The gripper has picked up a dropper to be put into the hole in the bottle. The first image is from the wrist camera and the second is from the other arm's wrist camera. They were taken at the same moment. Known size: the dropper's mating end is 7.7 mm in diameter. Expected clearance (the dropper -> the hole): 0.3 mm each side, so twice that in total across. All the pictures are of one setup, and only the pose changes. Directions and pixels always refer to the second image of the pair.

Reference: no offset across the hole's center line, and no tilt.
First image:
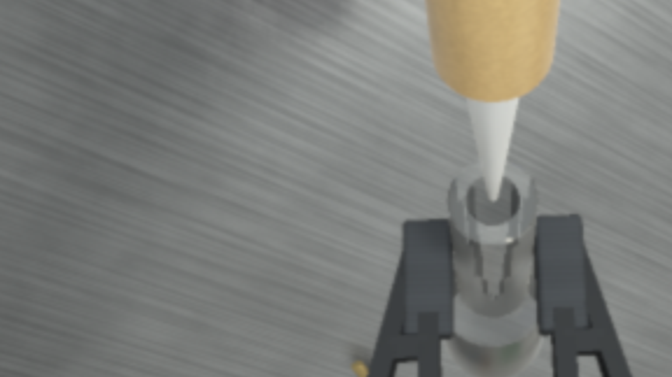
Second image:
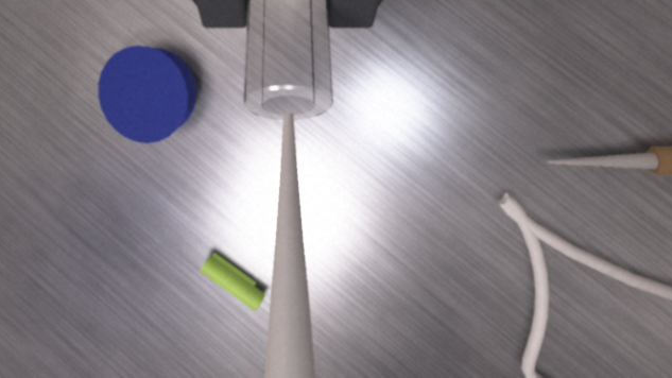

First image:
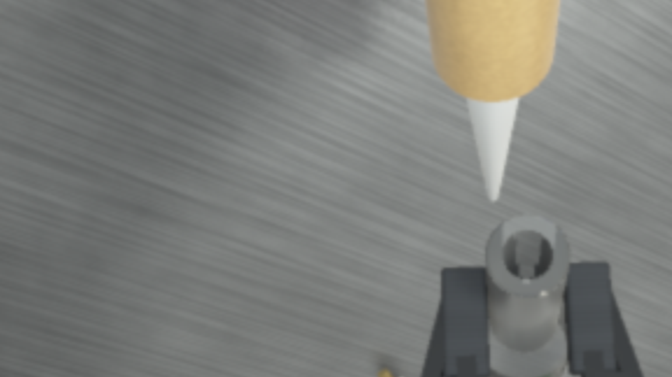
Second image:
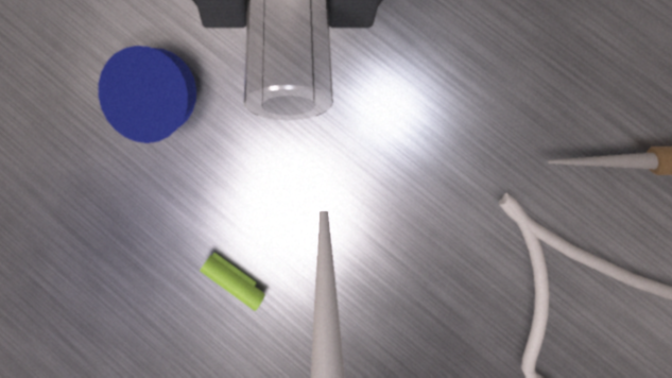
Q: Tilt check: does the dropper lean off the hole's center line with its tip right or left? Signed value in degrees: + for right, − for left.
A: 1
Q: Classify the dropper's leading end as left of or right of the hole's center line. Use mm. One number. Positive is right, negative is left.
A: 5.1
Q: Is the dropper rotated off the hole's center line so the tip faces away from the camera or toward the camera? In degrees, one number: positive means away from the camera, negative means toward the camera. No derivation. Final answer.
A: -1
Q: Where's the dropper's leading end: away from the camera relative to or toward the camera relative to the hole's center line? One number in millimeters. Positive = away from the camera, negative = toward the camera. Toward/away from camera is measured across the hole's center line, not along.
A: 5.0
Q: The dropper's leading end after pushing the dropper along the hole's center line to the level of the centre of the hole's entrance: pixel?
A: [320, 116]
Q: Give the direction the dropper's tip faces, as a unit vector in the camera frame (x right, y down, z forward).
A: [0.01, -0.92, 0.39]

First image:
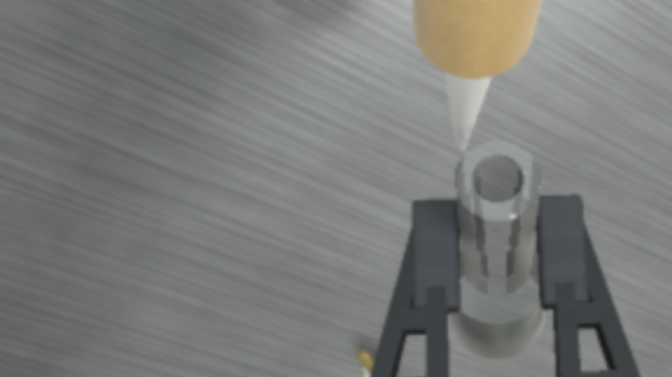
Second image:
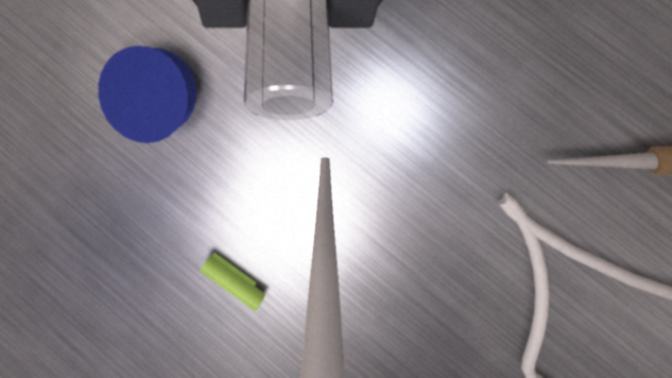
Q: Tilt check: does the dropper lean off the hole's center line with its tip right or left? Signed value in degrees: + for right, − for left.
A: 3
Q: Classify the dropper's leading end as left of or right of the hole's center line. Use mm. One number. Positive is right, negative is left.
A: 5.5
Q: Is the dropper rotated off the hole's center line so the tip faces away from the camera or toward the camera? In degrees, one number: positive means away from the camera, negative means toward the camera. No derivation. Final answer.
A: 7
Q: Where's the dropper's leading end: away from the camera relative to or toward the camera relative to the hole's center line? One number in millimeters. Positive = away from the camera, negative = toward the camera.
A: 2.8
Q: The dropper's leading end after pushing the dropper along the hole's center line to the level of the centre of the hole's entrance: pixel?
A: [323, 111]
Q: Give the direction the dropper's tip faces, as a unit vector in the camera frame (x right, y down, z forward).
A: [0.05, -0.86, 0.50]

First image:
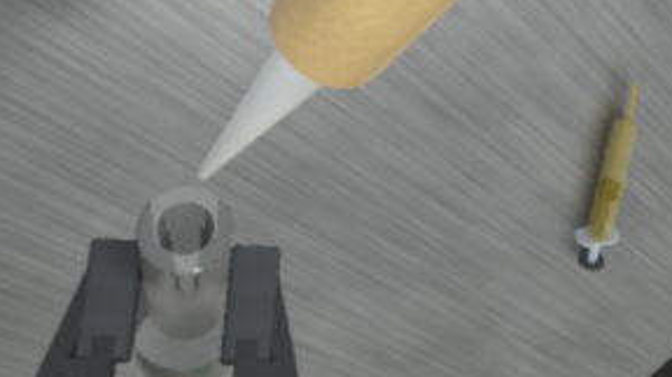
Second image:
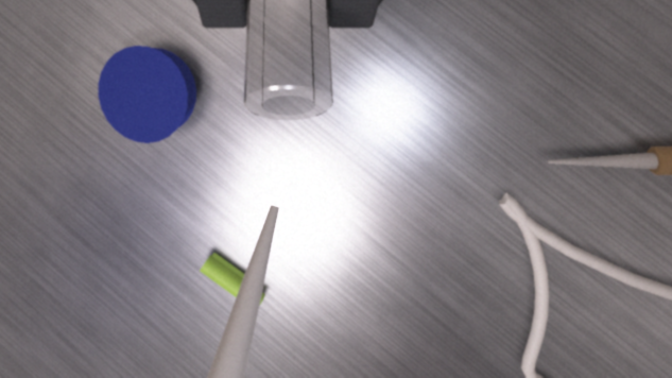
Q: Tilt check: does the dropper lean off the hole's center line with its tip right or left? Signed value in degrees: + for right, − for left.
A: 16
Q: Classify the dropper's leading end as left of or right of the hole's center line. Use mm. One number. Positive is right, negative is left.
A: -2.0
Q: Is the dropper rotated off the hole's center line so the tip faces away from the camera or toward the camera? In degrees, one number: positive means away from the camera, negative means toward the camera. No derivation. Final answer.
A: 0
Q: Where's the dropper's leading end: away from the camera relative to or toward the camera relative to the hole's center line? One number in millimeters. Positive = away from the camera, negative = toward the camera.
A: 3.2
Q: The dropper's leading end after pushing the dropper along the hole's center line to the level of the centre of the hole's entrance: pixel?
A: [275, 113]
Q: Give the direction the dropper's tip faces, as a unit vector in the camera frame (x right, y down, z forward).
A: [0.27, -0.88, 0.39]
